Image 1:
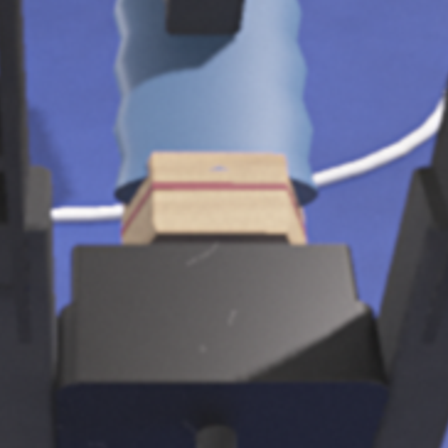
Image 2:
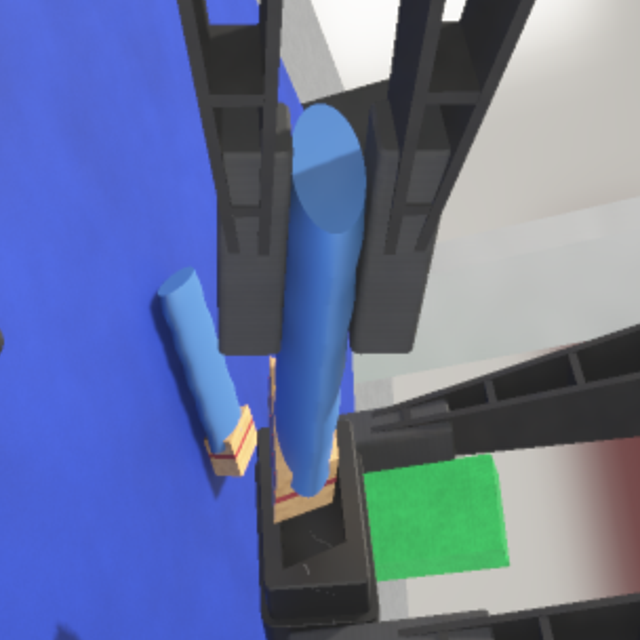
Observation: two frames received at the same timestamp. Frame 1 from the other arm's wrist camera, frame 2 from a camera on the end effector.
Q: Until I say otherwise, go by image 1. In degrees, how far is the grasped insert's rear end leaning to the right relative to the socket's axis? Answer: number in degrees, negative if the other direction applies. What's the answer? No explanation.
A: 1
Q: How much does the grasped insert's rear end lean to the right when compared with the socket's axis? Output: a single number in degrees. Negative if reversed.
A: 1
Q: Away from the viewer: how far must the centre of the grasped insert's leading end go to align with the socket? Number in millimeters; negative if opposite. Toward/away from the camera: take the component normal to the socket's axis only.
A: -2
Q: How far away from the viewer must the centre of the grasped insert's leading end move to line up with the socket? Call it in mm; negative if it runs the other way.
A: -2
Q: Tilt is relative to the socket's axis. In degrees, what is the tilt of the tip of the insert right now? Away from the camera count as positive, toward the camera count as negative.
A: +7°
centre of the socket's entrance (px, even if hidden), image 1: (205, 292)
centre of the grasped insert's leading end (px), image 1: (218, 254)
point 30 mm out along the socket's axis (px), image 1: (195, 142)
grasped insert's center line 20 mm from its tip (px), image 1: (213, 143)
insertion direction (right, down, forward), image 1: [0.00, 0.83, -0.55]
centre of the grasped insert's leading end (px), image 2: (298, 463)
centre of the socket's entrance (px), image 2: (309, 499)
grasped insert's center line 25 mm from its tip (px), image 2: (308, 369)
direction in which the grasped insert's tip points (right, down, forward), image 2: [0.01, 0.63, 0.77]
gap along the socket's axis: 8 mm
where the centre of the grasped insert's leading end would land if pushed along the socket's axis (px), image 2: (302, 489)
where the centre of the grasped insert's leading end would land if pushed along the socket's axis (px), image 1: (222, 298)
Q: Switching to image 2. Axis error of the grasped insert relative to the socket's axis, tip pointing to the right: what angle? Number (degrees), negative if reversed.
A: -7
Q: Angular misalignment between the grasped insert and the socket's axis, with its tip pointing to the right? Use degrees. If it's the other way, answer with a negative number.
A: -7
